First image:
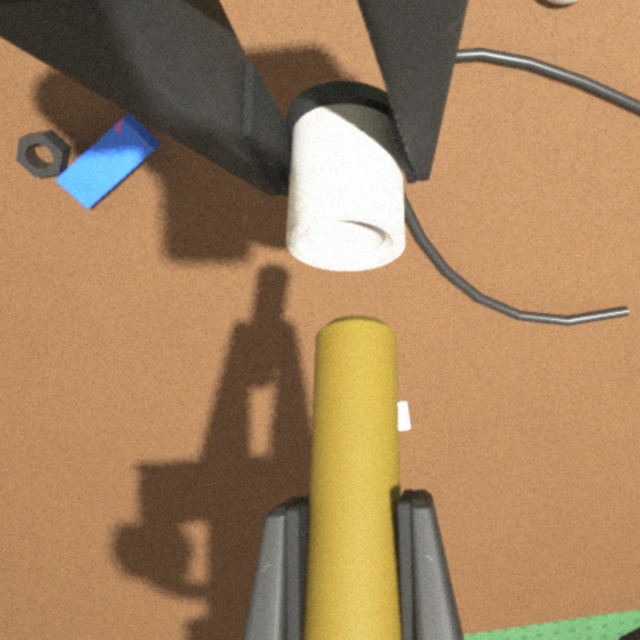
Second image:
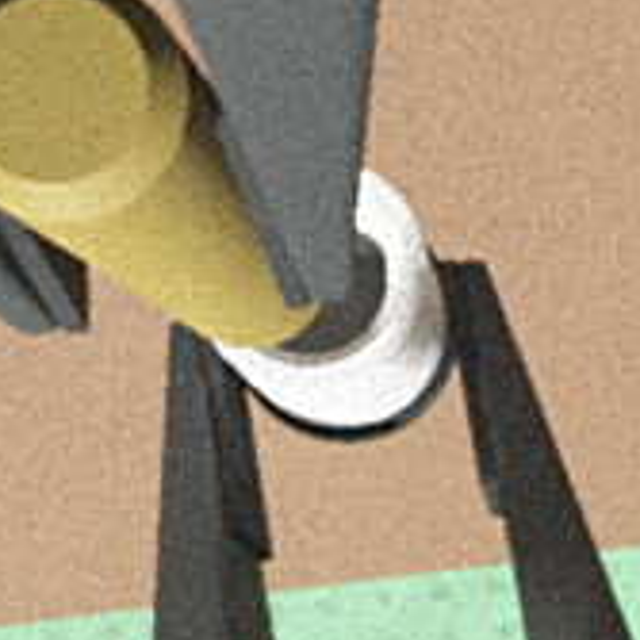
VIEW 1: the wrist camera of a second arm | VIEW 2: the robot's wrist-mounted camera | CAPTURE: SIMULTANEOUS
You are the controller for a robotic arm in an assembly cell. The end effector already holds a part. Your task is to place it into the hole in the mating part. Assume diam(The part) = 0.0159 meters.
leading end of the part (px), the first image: [356, 328]
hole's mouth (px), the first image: [346, 244]
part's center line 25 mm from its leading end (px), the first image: [355, 454]
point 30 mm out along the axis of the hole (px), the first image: [344, 377]
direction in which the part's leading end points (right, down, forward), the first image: [-0.06, -0.86, 0.51]
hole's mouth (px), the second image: [309, 273]
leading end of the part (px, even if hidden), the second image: [252, 270]
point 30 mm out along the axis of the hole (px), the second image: [262, 204]
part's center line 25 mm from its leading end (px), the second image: [202, 225]
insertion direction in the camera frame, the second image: [0.06, 0.05, 1.00]
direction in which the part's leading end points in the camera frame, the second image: [0.05, -0.01, 1.00]
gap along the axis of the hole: 21.4 mm
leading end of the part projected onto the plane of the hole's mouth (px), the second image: [287, 313]
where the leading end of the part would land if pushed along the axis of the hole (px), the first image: [356, 234]
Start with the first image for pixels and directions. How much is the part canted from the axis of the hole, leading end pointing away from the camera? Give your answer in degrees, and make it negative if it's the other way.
3
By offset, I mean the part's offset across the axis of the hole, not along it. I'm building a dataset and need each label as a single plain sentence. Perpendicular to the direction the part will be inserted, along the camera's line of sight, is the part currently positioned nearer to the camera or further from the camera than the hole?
It is positioned nearer to the camera.
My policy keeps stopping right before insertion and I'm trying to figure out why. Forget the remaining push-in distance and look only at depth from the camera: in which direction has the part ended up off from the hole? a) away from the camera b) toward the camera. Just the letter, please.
b
